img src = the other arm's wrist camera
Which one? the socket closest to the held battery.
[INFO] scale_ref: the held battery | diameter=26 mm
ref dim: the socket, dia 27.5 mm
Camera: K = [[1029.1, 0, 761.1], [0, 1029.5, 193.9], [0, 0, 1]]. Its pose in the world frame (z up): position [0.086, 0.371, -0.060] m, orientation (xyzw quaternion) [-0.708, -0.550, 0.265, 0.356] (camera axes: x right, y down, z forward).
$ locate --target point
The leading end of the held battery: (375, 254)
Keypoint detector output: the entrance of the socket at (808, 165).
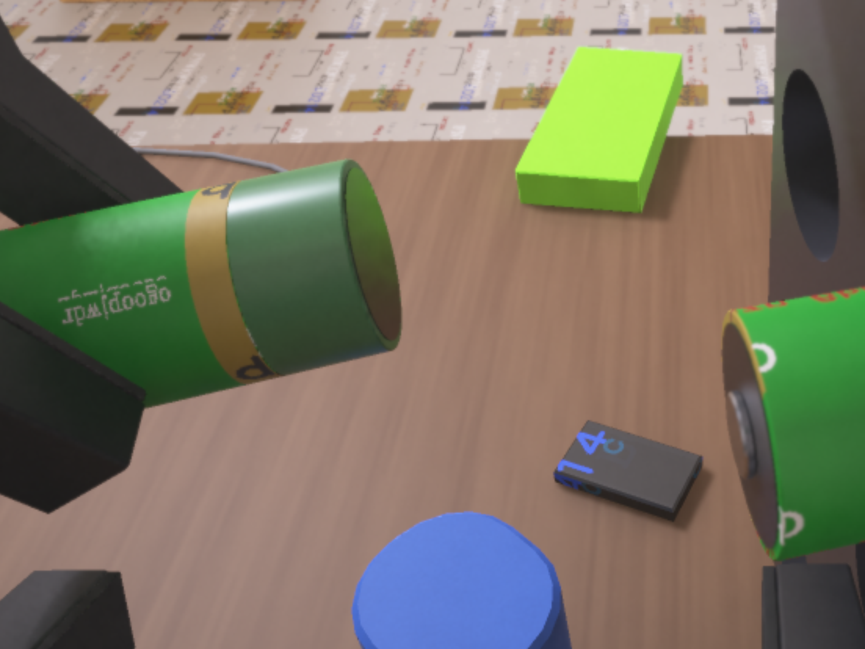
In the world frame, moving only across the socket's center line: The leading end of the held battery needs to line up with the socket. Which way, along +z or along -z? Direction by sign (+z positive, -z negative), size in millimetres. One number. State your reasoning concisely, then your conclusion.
Move down in the image ≈ -3.4 mm, along [0.61, 0.00, -0.79]
Move farther from the camera ≈ -2.8 mm, along [-0.79, 0.00, -0.61]
z: -3.4 × -0.79 + -2.8 × -0.61 = 4.4 mm
Final answer: 4.4

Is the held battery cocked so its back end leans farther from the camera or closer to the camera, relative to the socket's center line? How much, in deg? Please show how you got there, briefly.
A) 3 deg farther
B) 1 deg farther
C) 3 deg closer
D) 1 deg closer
Leading end at (375, 254)
30 mm back along its center line: (135, 306)
If it were straight, that would be at (126, 290)
The difference has a component of 5.6 px farther from the camera
At about 3.11 px/mm, that's 5.6 / 3.11 = 1.8 mm
Its back end leans asin(1.8 / 30) = 3° that way, so its leading end points closer to the camera
Final answer: A

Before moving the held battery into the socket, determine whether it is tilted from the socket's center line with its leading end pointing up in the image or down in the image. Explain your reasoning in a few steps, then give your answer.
Leading end at (375, 254)
30 mm back along its center line: (135, 306)
If it were straight, that would be at (126, 290)
The difference has a component of 17.4 px down in the image
At about 7.88 px/mm, that's 17.4 / 7.88 = 2.2 mm
Its back end leans asin(2.2 / 30) = 4° that way, so its leading end points up in the image
Final answer: Up

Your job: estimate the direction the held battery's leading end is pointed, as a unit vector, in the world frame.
[0.00, 1.00, 0.09]

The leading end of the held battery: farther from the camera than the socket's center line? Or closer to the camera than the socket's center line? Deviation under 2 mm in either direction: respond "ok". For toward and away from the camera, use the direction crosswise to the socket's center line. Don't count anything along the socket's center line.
Farther

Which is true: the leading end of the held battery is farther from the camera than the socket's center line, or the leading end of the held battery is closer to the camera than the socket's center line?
Farther

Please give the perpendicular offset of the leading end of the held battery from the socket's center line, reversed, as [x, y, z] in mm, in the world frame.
[0.1, 0.0, 4.4]

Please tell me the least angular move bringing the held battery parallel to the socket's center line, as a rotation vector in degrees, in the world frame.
[-5, 0, 0]

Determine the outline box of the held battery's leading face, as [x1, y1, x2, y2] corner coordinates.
[342, 158, 403, 349]

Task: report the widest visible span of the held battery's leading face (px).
196

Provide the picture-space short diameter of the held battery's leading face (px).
44

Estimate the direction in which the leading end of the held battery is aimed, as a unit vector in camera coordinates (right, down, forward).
[0.96, -0.22, 0.15]

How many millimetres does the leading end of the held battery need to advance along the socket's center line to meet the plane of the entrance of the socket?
59.7 mm

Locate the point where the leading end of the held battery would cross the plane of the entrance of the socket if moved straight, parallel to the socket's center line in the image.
(807, 190)

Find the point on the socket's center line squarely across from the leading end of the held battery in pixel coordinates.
(367, 228)

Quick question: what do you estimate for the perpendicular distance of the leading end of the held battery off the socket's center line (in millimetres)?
4.4
